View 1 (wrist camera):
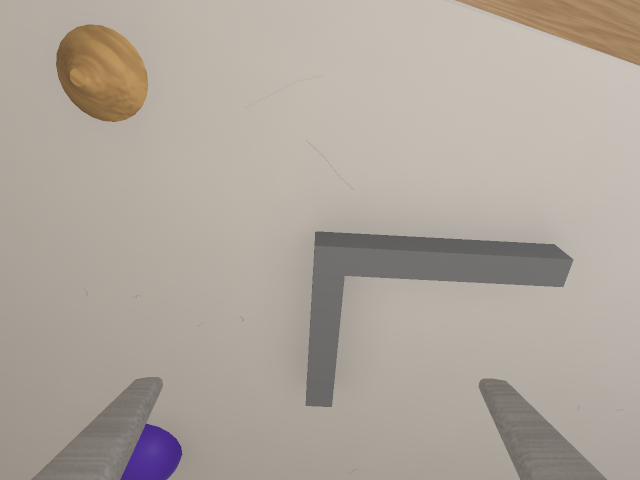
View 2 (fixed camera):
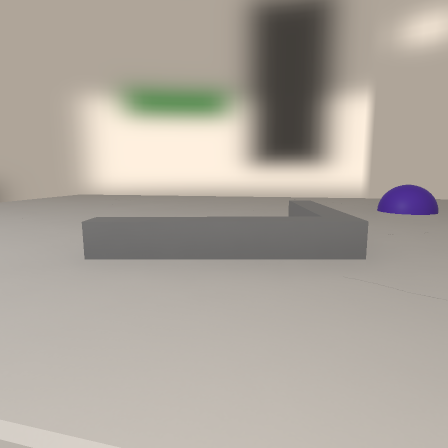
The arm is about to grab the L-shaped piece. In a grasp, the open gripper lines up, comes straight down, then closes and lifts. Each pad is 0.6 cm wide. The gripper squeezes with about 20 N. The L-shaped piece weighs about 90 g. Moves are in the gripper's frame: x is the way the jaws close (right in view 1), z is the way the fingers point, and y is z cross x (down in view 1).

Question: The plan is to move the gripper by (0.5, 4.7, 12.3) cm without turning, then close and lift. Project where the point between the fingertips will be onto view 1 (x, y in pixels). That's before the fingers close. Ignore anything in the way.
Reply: (328, 291)

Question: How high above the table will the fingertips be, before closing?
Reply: 1.1 cm

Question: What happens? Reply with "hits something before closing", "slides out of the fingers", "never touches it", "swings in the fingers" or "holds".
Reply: holds

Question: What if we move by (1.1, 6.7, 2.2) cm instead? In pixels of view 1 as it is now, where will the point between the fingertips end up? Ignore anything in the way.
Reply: (345, 462)
